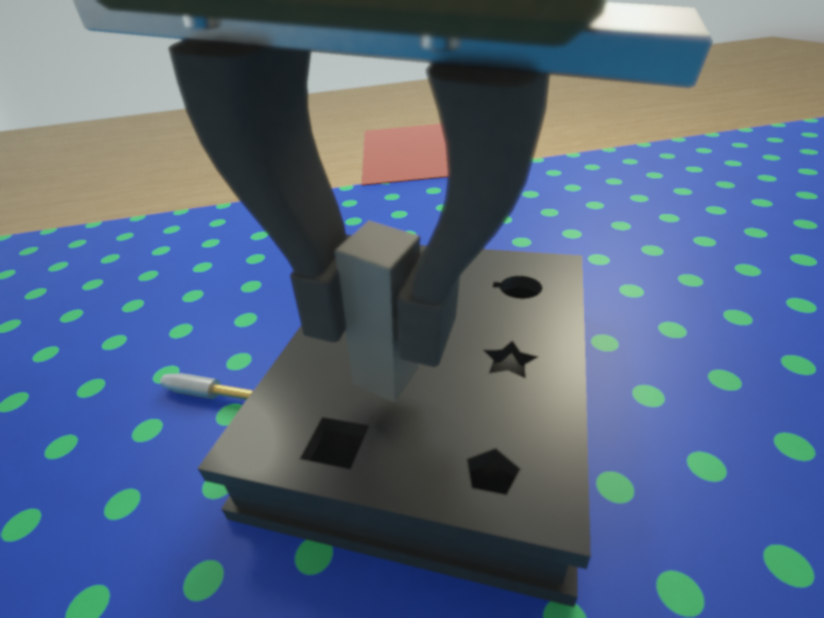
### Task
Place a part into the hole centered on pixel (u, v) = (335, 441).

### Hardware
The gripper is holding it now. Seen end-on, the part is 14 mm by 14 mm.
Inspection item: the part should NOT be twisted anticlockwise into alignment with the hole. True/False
False
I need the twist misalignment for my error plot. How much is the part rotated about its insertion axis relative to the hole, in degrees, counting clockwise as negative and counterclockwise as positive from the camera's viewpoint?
-13°
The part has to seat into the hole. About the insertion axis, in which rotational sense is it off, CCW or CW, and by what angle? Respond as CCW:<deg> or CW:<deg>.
CW:13
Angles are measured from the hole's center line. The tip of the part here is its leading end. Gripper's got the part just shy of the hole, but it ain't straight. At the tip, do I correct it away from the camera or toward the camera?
Toward
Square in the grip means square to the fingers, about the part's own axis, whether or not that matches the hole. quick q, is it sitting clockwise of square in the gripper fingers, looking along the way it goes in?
yes
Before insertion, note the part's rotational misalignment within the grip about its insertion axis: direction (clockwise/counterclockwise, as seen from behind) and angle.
Clockwise, 11°
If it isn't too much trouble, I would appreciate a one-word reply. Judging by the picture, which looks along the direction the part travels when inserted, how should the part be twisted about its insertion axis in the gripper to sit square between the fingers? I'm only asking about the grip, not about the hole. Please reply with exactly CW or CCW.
CCW
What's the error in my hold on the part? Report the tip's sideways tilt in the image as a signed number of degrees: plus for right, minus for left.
-3°
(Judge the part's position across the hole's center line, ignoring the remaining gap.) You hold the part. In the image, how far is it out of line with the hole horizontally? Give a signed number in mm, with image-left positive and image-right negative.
-18 mm
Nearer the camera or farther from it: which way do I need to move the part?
Nearer the camera.
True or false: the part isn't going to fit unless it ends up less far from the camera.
True
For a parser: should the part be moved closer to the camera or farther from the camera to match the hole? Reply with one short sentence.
It should be moved closer to the camera.
